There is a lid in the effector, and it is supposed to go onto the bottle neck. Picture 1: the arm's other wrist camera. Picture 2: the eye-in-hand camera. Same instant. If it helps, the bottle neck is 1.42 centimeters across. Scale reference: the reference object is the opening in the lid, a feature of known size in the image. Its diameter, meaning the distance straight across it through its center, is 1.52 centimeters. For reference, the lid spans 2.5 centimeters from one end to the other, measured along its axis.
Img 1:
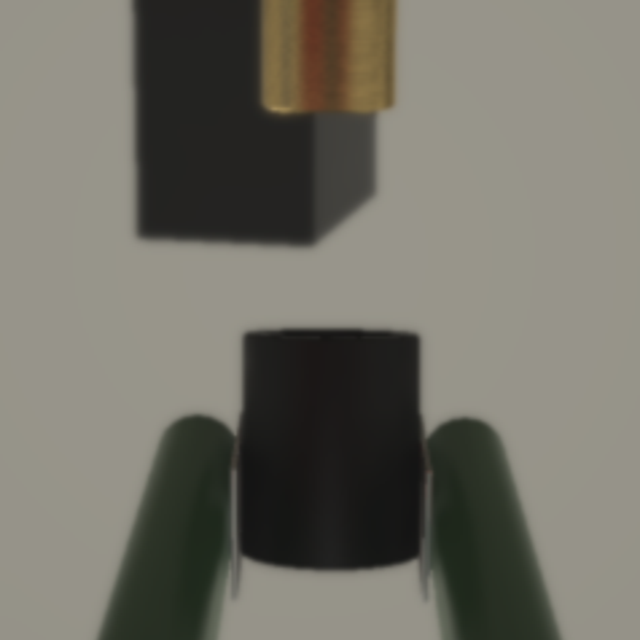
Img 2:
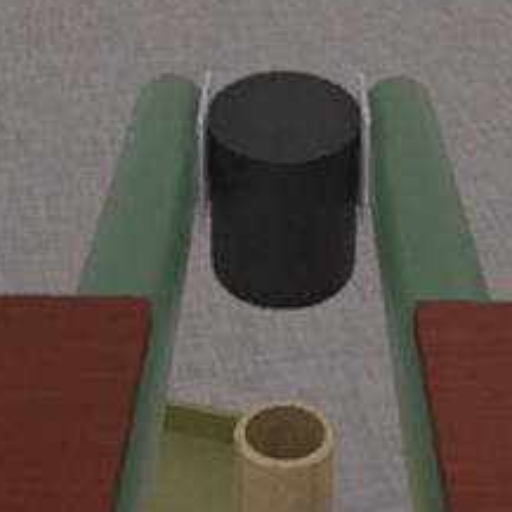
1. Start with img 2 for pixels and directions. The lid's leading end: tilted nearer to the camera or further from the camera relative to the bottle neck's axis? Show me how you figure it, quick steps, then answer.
If it were straight, the lid would be seen about 58° from end-on
It's seen about 48° from end-on
Its rear end leans 58 - 48 = 10° nearer to the camera, so its leading end points further from the camera
Answer: Further

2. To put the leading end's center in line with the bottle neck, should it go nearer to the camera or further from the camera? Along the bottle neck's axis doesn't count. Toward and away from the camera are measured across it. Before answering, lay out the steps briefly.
Img 2: leading end at (283, 259), bottle neck at (284, 432)
Img 1: leading end at (331, 332), bottle neck at (329, 107)
Let g be the gap along the axis, d the offset away from img 2's camera, and s the offset to the right in img 2
s ≈ -0.5 mm
In img 2 it looks 22.2 mm out along the axis: 0.78 g + 0.62 d = 22.2
In img 1 it looks 25.2 mm out along the axis: 1.0 g - 0.09 d = 25.2
Solving: g = 25.5 mm, d = 3.7 mm
Answer: Nearer
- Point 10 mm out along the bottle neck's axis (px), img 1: (328, 199)
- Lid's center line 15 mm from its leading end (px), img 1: (330, 466)
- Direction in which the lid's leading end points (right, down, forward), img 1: [0.01, -1.00, 0.00]
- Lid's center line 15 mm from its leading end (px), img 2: (283, 173)
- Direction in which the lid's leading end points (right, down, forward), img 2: [0.00, 0.88, 0.47]
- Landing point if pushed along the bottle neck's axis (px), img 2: (281, 415)
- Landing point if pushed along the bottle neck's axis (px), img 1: (333, 104)
